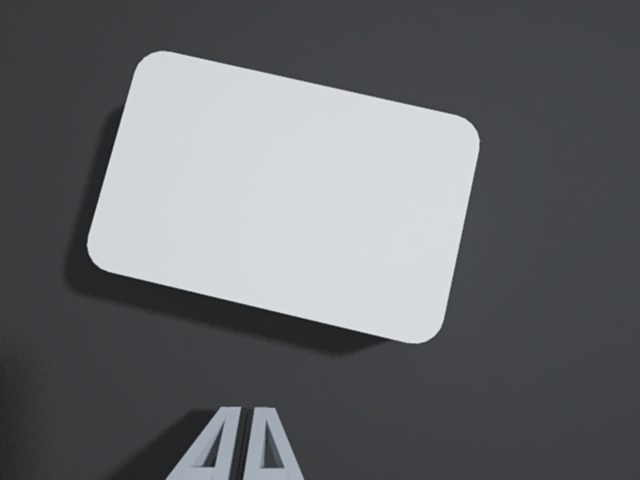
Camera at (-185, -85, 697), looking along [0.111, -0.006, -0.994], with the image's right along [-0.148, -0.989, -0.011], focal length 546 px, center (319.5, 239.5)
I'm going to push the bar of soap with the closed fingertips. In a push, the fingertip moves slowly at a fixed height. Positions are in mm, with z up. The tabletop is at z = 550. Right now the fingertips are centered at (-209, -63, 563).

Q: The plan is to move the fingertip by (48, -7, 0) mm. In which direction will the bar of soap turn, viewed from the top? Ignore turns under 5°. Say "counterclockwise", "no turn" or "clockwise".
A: clockwise

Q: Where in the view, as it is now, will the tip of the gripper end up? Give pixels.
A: (250, 214)

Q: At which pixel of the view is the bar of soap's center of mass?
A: (288, 202)

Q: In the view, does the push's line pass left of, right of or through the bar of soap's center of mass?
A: Left of it
